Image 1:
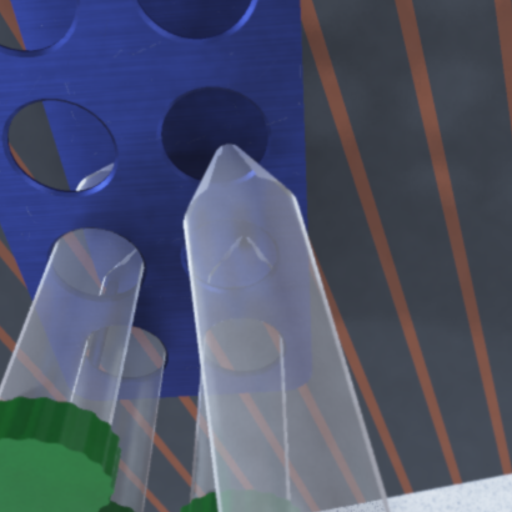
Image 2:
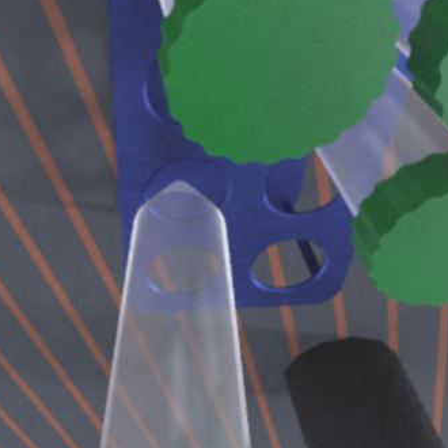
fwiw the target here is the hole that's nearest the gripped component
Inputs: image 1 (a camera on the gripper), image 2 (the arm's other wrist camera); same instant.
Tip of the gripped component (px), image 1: (228, 154)
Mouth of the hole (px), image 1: (214, 140)
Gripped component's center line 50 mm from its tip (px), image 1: (260, 308)
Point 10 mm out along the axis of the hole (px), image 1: (212, 160)
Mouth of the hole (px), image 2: (188, 193)
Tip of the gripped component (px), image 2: (179, 189)
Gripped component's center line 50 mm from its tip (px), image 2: (177, 287)
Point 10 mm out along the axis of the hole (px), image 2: (192, 212)
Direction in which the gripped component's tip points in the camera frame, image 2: [0.14, -0.50, 0.85]
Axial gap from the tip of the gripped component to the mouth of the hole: 2 mm
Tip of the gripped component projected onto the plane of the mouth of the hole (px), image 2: (178, 185)
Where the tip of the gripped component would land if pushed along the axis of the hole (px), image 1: (228, 150)

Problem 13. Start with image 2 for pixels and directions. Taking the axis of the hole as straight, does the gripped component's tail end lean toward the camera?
Yes

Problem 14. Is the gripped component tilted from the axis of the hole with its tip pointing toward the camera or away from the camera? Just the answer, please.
Away

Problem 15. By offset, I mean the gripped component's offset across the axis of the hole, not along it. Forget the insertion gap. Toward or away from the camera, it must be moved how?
Away from the camera

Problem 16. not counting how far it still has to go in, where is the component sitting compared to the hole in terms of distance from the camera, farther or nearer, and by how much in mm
nearer, 4 mm

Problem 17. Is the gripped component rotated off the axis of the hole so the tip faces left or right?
Right

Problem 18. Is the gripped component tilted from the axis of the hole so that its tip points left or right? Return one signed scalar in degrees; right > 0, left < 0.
6.4
